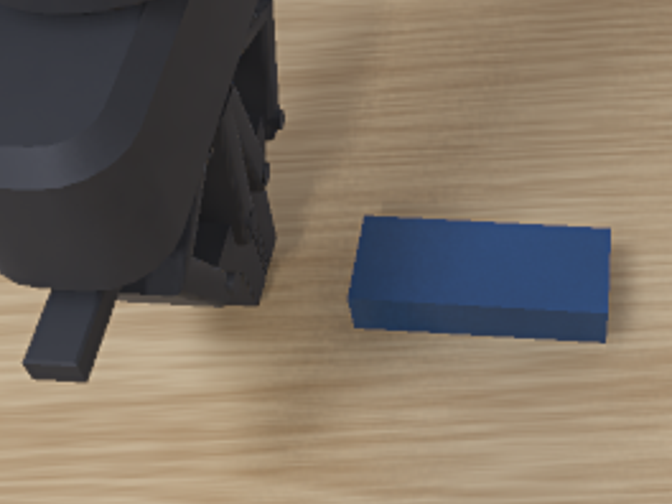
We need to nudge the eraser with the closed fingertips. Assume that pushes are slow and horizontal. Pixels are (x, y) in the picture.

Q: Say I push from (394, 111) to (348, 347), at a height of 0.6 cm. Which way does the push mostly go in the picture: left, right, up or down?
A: down

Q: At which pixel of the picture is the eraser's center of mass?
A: (482, 278)

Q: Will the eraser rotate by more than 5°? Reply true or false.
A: true
